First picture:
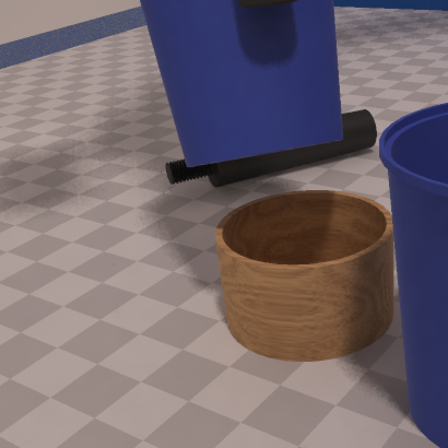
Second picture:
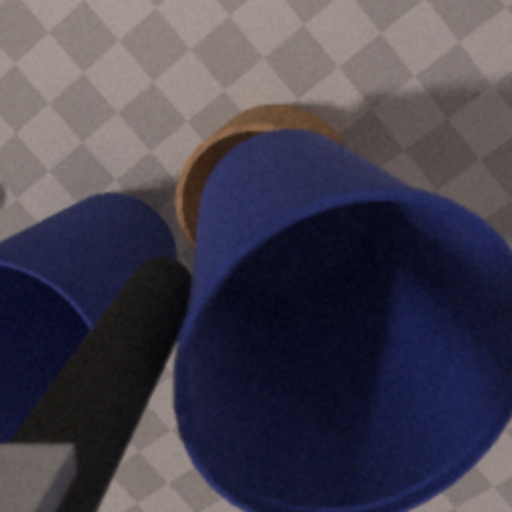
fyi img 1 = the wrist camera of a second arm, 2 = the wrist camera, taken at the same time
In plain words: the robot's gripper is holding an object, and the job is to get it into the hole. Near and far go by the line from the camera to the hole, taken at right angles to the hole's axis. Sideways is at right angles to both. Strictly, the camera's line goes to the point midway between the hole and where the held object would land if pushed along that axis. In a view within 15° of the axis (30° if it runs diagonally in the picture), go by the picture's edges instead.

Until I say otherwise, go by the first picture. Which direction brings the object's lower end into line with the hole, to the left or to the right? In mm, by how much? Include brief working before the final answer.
Leading end at (265, 153), hole at (303, 225)
Gap along the axis ≈ 19.5 mm
Pushed straight in, it lands at (270, 214)
Its miss has a component of 31.9 px to the left
Scale that way ≈ 3.31 px/mm
Offset = 31.9 / 3.31 = 9.6 mm
Answer: right, 9.6 mm
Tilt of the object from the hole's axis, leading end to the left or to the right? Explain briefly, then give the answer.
Leading end at (265, 153)
30 mm back along its center line: (246, 47)
If it were straight, that would be at (255, 47)
The difference has a component of 9.6 px to the left
At about 3.59 px/mm, that's 9.6 / 3.59 = 2.7 mm
Its rear end leans asin(2.7 / 30) = 5° that way, so its leading end points to the right
Answer: right
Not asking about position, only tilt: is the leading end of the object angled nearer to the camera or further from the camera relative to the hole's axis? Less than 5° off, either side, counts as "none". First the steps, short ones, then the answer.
If it were straight, the object would be seen about 70° from end-on
It's seen about 91° from end-on
Its rear end leans 91 - 70 = 21° further from the camera, so its leading end points nearer to the camera
Answer: nearer
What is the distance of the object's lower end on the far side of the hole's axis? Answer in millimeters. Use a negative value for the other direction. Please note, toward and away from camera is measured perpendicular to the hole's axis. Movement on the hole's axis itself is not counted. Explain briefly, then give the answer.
The first picture: leading end at (265, 153), hole at (303, 225)
The second picture: leading end at (286, 212), hole at (259, 208)
Let g be the gap along the axis, d the offset away from the first picture's camera, and s the offset to the right in the first picture
s ≈ -9.6 mm
In the first picture it looks 21.7 mm out along the axis: 0.9 g + 0.43 d + 0.01 s = 21.7
In the second picture it looks 6.8 mm across the axis (right is positive): 0.96 d + 0.28 s = 6.8
Solving: g = 19.5 mm, d = 9.9 mm
Answer: 9.9
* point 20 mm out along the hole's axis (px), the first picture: (299, 160)
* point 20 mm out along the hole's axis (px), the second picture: (243, 235)
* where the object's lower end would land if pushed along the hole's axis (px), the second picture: (298, 189)
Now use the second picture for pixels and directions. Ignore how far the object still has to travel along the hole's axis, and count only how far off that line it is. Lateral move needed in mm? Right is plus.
-7.3 mm
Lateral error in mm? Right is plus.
7.3 mm
